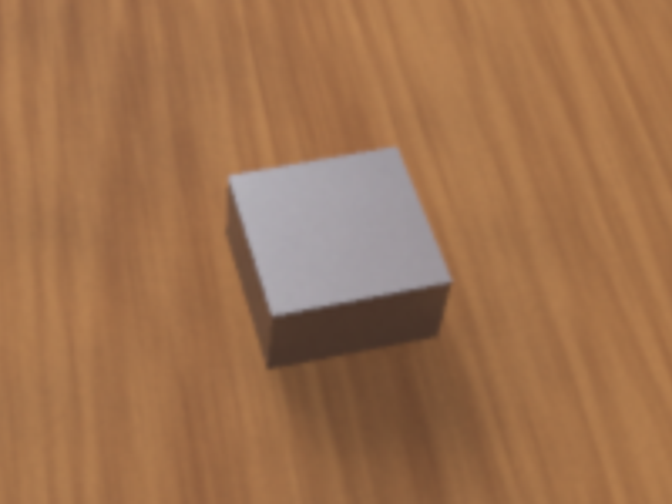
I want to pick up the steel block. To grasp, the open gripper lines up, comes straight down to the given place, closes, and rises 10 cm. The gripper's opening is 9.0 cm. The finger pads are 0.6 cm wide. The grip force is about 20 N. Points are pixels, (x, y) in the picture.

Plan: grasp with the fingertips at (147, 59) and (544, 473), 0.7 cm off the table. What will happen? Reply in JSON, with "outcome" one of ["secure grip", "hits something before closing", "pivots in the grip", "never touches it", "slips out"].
{"outcome": "secure grip"}
